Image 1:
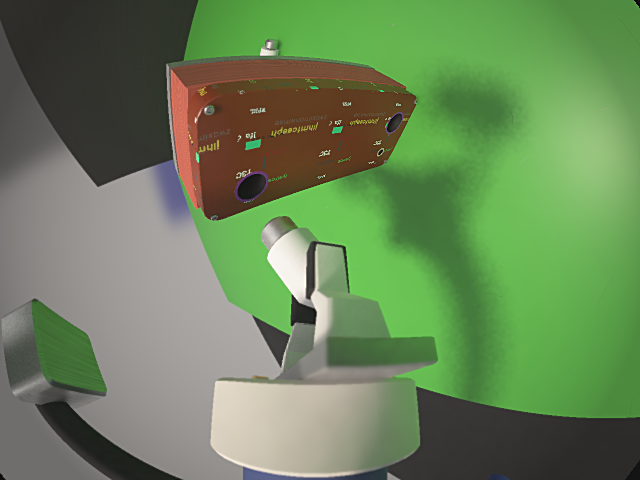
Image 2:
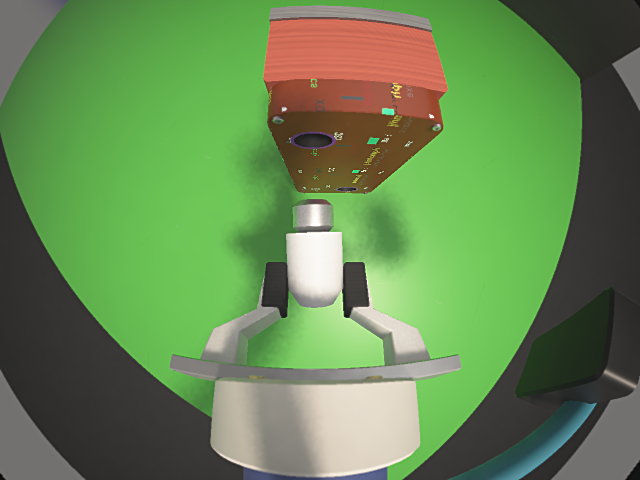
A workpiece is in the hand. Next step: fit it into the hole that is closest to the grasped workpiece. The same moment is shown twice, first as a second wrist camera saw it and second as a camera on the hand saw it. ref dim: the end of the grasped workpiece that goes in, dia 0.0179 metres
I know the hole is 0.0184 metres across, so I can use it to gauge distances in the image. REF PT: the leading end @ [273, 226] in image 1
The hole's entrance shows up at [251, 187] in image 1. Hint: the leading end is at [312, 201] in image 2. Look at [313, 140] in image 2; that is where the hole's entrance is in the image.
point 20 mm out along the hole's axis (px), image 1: [269, 210]
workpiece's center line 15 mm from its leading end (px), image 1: [290, 247]
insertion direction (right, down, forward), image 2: [0.00, -1.00, 0.01]
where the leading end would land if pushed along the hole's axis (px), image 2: [312, 137]
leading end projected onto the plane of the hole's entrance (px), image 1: [245, 189]
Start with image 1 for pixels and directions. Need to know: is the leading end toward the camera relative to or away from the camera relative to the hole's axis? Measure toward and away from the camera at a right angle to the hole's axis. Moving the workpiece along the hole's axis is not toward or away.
toward
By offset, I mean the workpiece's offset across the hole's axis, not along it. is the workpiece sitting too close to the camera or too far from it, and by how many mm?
too close to the camera, 1.8 mm
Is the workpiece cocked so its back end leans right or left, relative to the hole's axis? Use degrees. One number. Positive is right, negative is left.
+1
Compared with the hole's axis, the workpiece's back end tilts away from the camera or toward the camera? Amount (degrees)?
toward, 2°
